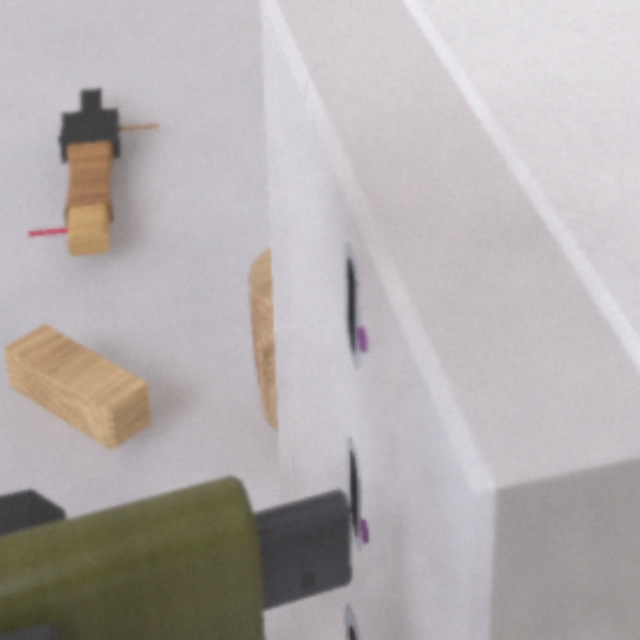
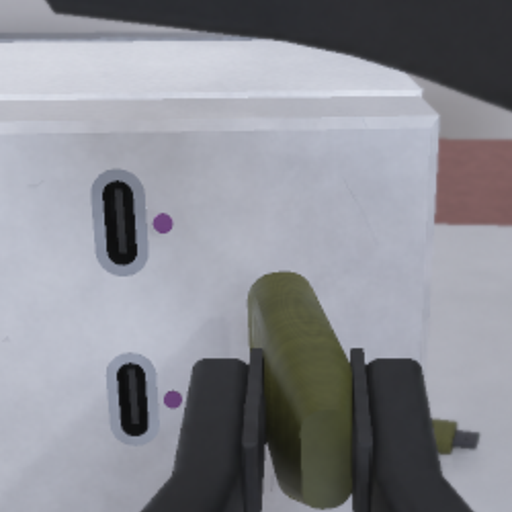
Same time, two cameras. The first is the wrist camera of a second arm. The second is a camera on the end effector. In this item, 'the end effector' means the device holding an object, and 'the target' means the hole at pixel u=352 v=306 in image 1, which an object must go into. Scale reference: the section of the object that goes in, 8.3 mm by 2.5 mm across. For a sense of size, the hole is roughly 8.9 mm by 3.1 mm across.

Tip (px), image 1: (347, 536)
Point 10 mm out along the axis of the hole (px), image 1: (225, 327)
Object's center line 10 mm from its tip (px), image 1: (209, 576)
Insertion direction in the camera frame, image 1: [0.94, -0.10, 0.32]
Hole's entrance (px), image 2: (120, 223)
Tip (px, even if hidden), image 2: (272, 314)
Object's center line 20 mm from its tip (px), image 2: (302, 395)
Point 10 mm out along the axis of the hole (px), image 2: (111, 253)
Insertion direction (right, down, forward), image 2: [-0.07, -0.41, 0.91]
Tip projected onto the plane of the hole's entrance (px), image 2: (270, 301)
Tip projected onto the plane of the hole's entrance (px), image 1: (400, 524)
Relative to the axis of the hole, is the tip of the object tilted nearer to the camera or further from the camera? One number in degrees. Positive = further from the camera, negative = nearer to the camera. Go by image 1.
4
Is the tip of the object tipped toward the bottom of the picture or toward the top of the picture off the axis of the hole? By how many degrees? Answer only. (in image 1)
3 degrees up
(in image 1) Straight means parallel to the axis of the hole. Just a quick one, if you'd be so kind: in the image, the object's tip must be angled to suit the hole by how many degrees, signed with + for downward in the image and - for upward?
+3°
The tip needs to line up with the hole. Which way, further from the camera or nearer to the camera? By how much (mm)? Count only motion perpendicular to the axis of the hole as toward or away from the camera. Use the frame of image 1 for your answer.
5.5 mm further
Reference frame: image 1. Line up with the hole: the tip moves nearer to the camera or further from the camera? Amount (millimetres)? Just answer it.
5.5 mm further
